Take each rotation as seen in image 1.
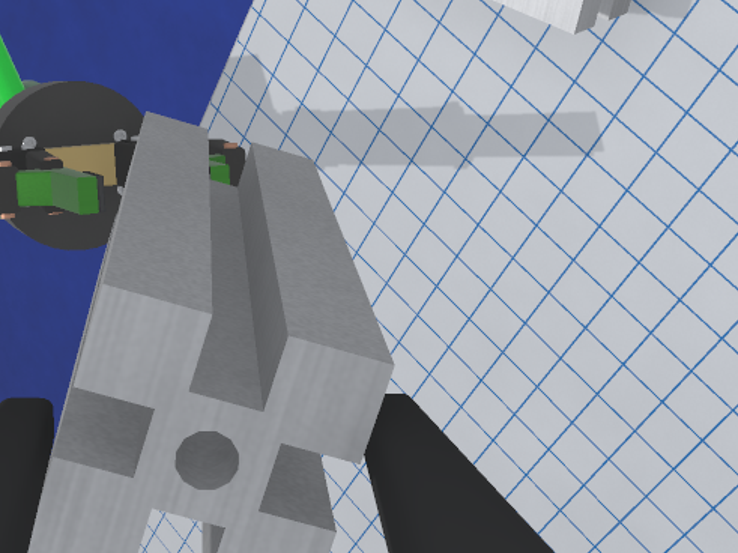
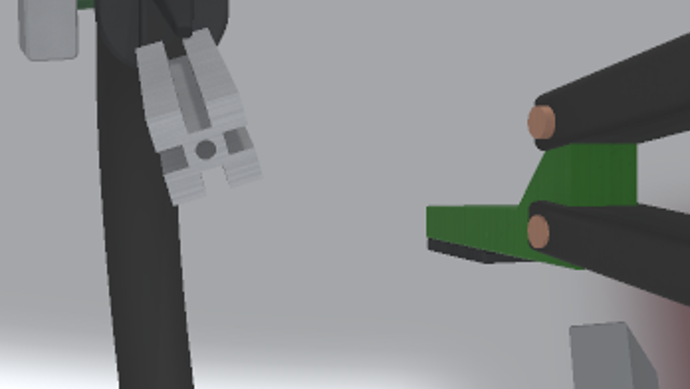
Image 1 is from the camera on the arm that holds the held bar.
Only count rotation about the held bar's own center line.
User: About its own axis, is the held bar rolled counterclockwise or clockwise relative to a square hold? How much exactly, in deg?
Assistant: Clockwise, 17°
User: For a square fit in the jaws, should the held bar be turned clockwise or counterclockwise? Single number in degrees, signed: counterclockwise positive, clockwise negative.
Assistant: +17
